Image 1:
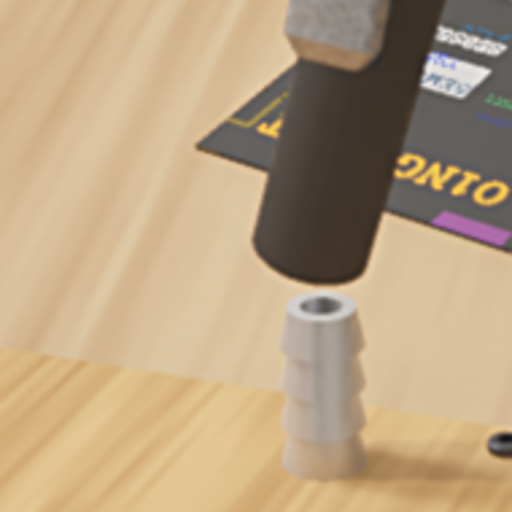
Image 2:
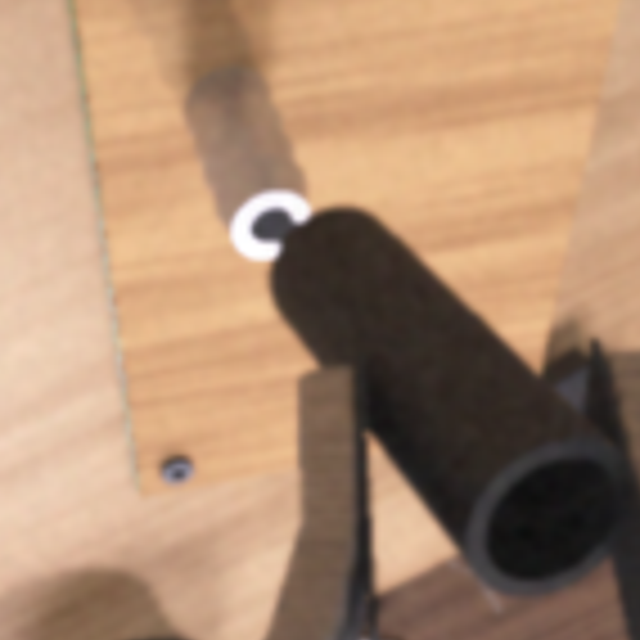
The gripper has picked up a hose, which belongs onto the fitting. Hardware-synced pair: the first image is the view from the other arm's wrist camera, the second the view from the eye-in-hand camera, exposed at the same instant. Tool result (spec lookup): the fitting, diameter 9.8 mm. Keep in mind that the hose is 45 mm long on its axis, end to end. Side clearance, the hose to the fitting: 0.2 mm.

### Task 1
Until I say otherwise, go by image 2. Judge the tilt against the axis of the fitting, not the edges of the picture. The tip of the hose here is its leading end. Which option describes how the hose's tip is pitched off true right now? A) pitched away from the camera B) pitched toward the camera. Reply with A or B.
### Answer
A

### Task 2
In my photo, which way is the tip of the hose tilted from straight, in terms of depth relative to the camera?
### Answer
Away from the camera
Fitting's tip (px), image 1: [321, 305]
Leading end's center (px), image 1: [309, 252]
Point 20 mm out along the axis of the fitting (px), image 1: [316, 136]
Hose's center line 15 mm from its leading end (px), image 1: [341, 137]
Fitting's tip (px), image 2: [272, 225]
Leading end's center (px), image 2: [332, 270]
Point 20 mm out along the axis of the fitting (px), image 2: [325, 368]
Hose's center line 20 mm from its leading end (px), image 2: [413, 363]
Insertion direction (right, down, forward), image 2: [-0.22, -0.79, 0.58]
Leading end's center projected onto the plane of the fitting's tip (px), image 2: [310, 216]
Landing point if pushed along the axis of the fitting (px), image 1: [311, 320]

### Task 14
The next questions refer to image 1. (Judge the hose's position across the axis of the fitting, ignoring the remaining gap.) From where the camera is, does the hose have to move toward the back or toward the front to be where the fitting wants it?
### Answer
back
